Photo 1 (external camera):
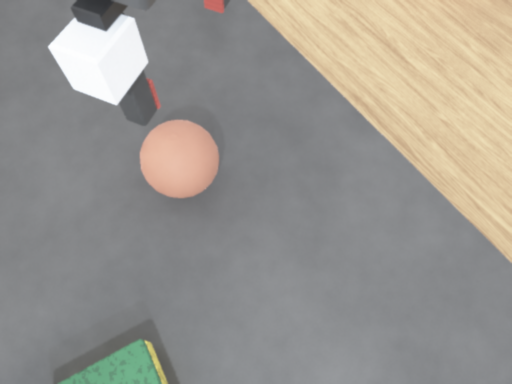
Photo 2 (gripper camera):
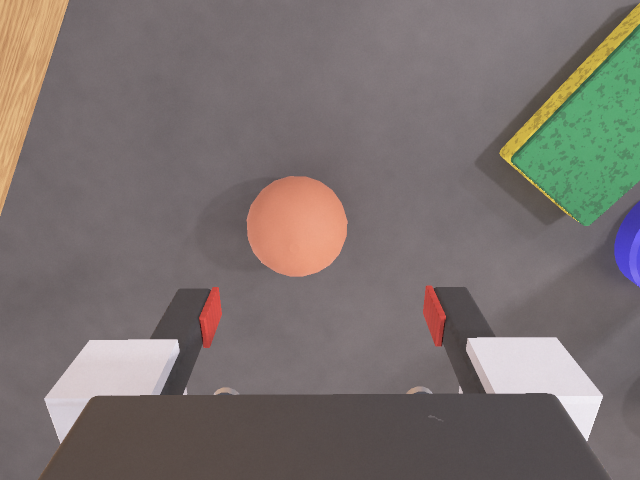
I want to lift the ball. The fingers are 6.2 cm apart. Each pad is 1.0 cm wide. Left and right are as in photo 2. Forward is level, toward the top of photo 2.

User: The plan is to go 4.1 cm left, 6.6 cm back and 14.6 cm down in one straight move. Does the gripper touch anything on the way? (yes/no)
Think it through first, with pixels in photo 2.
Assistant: Path of the gripper's tip: (322, 299) to (259, 265)
Height above the table: 17.8 cm to 3.2 cm
After 13.6 cm, a finger hits the ball at (317, 262).
Answer: yes
